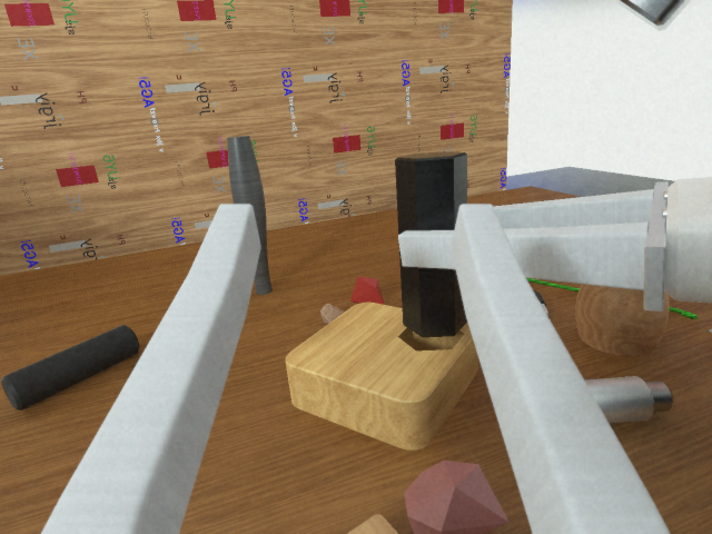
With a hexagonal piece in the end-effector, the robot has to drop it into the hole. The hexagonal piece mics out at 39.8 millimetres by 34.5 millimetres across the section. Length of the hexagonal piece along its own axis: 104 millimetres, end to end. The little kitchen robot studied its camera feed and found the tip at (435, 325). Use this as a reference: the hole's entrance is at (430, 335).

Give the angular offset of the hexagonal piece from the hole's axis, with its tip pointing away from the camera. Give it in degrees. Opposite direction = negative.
-2

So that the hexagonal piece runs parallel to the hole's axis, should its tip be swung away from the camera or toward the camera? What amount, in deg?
away, 2 degrees

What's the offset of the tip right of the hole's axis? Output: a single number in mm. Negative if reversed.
+2.7

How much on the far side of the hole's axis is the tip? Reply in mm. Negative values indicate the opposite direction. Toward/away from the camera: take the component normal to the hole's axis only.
+5.4

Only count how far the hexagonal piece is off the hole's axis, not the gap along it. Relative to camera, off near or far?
Far

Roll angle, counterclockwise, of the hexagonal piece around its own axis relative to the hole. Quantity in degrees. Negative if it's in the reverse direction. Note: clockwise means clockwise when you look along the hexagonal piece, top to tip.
0

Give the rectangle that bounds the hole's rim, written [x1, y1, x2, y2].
[399, 321, 463, 350]

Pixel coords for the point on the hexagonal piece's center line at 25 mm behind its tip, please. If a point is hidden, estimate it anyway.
(434, 287)

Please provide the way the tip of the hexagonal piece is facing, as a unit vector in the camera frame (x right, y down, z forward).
[0.08, 0.95, 0.31]

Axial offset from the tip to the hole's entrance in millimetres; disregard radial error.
4.0 mm

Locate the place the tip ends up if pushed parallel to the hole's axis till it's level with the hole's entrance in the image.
(435, 330)
